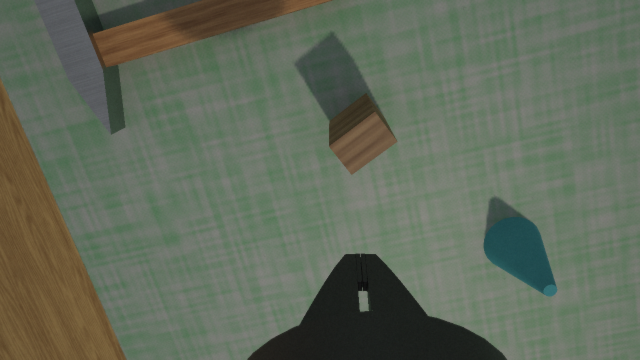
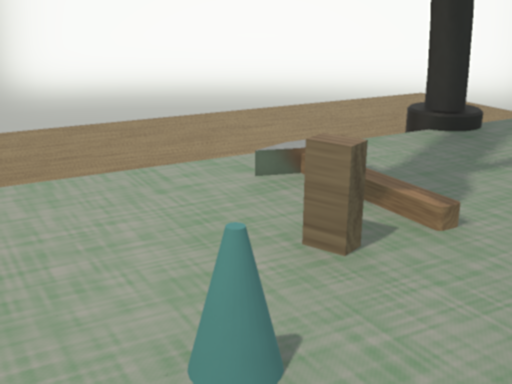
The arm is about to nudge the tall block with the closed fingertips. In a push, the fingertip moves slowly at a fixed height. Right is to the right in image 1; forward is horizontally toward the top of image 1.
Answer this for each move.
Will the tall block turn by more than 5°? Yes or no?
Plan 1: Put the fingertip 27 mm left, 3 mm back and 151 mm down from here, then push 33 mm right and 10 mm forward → Yes
